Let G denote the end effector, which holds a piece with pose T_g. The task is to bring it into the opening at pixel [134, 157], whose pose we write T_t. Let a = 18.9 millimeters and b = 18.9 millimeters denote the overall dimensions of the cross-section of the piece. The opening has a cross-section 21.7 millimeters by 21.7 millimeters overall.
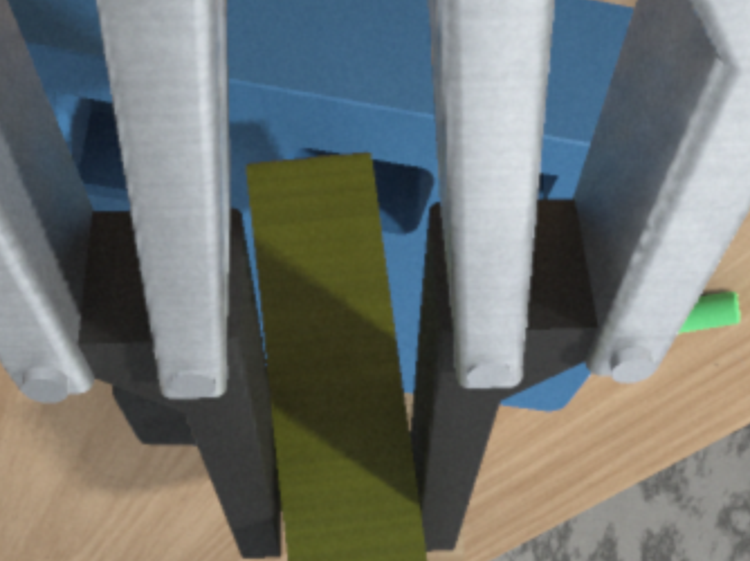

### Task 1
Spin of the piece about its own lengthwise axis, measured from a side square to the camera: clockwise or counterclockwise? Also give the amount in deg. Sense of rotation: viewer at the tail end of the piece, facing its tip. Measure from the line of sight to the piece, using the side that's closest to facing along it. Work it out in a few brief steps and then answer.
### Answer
Across its tip, its midline runs from [254, 192] to [365, 181]
Square to the camera, that would run from [255, 193] to [365, 180]
So it's rolled about 2° clockwise
=> clockwise, 2 degrees
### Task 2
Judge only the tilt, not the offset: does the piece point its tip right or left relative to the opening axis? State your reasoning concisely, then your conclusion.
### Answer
Tip at [310, 186]
50 mm back along its center line: [347, 491]
If it were straight, that would be at [283, 473]
The difference has a component of 72.5 px right
At about 6.91 px/mm, that's 72.5 / 6.91 = 10.5 mm
Its tail end leans asin(10.5 / 50) = 12° that way, so its tip points left
=> left
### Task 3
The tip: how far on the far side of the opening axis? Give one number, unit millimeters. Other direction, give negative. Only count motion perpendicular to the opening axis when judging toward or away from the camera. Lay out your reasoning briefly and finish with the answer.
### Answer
Tip at [310, 186], opening at [134, 157]
Gap along the axis ≈ 10.9 mm
Pushed straight in, it lands at [315, 133]
Its miss has a component of 58.6 px closer to the camera
Scale that way ≈ 4.09 px/mm
Offset = 58.6 / 4.09 = 14.3 mm
=> -14.3
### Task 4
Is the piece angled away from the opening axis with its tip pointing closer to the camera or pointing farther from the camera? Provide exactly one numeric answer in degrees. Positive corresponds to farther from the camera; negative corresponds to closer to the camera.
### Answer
-9
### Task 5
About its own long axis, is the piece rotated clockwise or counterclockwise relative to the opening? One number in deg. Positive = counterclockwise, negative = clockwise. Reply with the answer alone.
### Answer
10
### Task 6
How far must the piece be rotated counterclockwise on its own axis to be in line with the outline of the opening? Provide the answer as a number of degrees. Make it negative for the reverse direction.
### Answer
-10
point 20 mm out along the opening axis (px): [116, 253]
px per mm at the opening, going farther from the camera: 3.9
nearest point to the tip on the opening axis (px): [125, 208]
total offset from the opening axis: 32.1 mm
